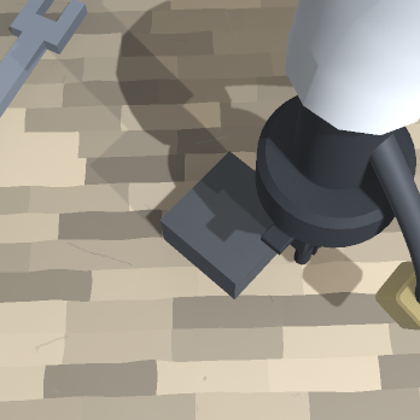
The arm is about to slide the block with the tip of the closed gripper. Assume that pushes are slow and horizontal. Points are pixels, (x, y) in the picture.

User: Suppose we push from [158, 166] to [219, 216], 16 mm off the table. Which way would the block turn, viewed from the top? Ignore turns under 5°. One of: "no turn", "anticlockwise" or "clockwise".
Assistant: no turn
